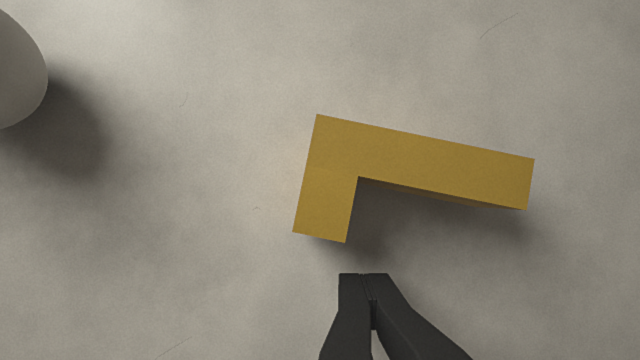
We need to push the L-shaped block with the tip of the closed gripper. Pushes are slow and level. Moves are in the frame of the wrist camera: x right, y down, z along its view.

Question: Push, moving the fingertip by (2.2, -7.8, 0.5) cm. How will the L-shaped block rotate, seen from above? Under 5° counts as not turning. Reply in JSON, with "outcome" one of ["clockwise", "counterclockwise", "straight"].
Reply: {"outcome": "counterclockwise"}
